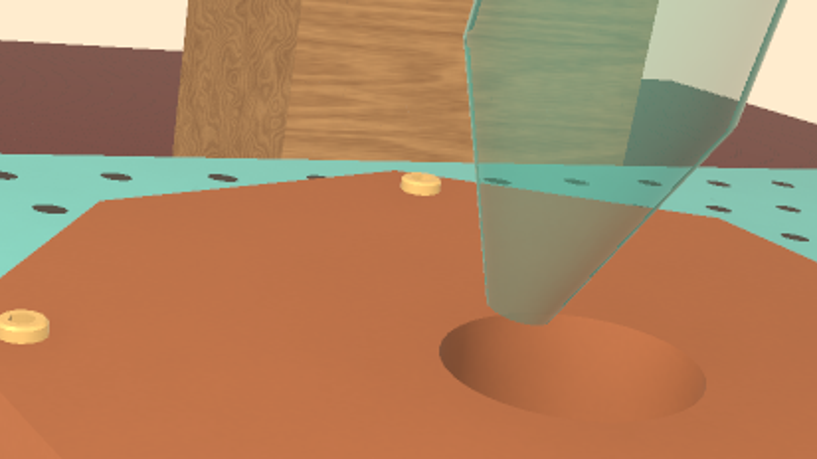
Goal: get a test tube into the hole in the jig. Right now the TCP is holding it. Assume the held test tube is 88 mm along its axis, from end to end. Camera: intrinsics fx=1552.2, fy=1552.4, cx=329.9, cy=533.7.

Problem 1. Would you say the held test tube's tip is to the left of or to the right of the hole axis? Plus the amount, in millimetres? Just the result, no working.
left, 6 mm
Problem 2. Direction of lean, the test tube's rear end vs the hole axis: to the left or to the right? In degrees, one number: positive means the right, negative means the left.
11
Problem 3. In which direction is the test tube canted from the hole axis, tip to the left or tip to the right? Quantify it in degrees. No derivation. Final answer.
left, 11°
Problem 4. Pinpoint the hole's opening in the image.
(571, 363)
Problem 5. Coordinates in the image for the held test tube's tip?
(518, 310)
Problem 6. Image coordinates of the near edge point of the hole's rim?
(565, 418)
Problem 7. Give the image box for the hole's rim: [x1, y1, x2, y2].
[439, 313, 706, 421]
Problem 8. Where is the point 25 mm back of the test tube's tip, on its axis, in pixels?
(609, 52)
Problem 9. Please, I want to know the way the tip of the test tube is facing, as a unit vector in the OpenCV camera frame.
[-0.26, 0.83, 0.50]
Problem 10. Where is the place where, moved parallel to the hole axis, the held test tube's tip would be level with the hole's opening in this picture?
(511, 359)
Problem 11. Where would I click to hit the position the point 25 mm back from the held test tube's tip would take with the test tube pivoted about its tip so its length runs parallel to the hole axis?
(557, 42)
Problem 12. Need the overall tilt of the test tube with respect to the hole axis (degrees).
11°
